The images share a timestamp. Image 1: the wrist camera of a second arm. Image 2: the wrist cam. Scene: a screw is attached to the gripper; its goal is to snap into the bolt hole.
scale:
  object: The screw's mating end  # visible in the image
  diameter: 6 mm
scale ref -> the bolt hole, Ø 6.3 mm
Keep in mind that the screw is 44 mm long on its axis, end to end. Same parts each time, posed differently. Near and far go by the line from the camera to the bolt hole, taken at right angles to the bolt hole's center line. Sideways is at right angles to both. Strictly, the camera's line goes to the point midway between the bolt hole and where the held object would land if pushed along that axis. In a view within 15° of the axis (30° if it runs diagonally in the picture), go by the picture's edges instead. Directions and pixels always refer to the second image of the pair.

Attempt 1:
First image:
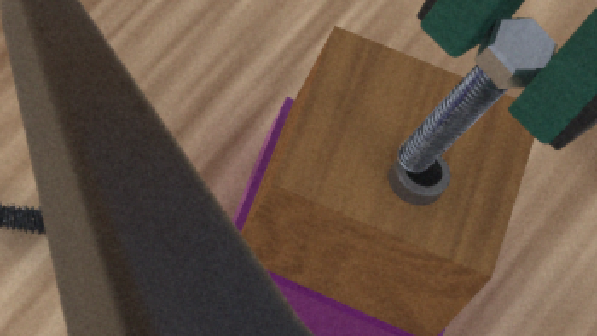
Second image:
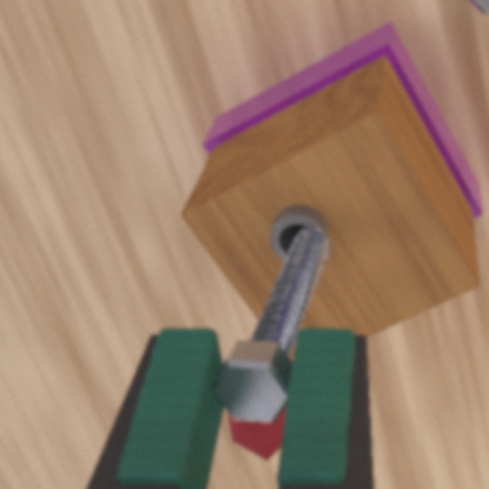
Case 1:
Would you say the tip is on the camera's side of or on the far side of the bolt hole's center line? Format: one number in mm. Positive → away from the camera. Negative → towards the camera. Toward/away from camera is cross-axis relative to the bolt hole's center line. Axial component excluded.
-0.7
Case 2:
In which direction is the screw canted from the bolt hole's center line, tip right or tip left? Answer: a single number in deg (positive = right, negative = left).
5
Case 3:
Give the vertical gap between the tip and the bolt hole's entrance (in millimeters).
0.4 mm

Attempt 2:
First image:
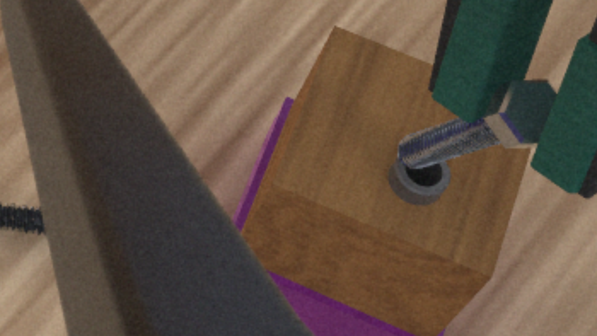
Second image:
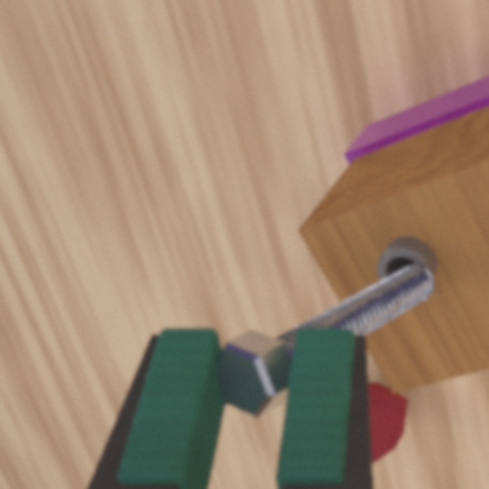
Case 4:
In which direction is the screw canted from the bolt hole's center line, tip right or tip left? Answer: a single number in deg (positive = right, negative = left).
19
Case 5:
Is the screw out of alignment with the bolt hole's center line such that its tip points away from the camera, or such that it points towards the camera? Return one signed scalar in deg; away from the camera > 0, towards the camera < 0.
2
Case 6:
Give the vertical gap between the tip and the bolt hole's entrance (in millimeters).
1.3 mm

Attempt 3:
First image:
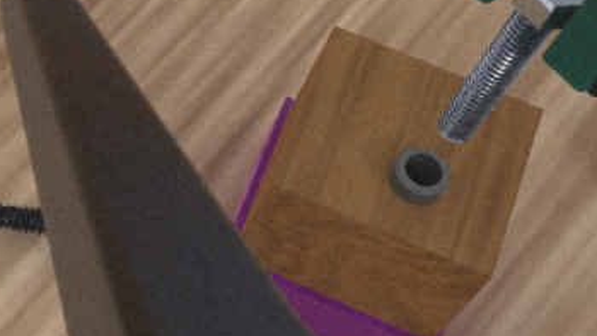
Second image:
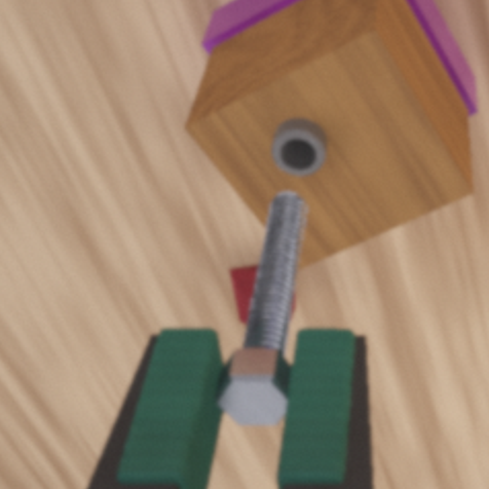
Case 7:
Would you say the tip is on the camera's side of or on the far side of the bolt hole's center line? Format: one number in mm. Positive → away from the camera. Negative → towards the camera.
0.0
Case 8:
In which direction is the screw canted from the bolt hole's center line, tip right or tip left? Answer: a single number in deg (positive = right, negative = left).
0
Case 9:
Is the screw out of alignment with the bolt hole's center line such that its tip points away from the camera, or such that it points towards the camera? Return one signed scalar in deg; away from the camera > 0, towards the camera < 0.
0
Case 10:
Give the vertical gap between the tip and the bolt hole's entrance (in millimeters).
15.1 mm

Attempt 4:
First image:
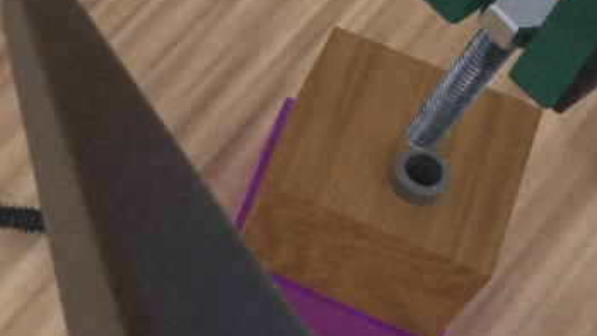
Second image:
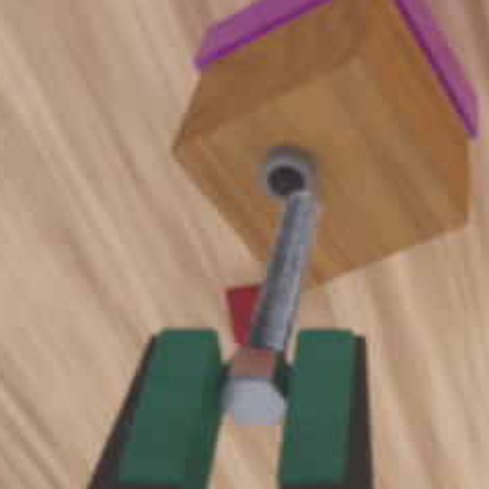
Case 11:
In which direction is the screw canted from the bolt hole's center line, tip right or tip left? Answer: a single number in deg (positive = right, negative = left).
2
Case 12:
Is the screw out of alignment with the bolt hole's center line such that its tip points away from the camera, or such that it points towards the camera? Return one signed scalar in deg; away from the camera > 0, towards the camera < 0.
0
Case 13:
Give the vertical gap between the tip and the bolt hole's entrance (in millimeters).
6.6 mm

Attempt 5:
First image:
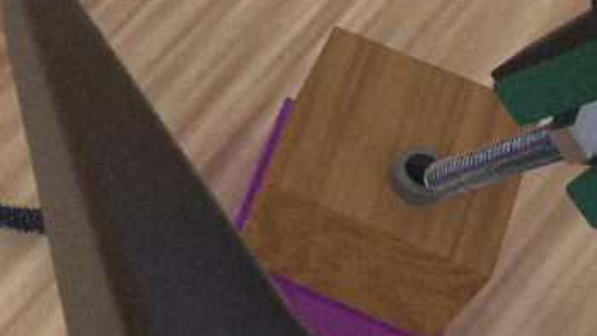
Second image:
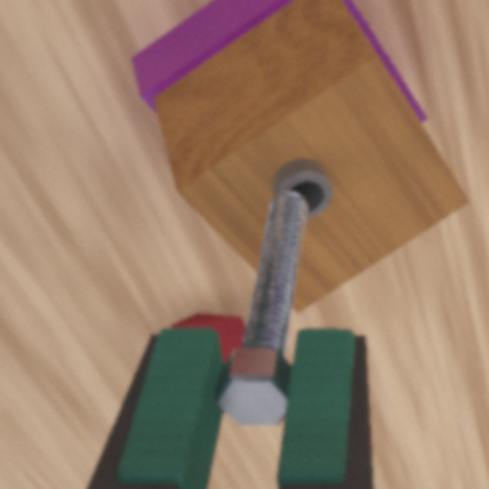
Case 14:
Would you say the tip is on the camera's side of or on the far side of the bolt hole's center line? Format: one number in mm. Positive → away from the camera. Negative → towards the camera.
-1.6
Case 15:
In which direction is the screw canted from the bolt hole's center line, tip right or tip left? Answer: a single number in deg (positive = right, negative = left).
18
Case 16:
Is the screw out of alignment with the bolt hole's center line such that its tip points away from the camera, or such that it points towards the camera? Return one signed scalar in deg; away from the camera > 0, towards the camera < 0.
6
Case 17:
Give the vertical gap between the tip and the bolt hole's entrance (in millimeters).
2.6 mm
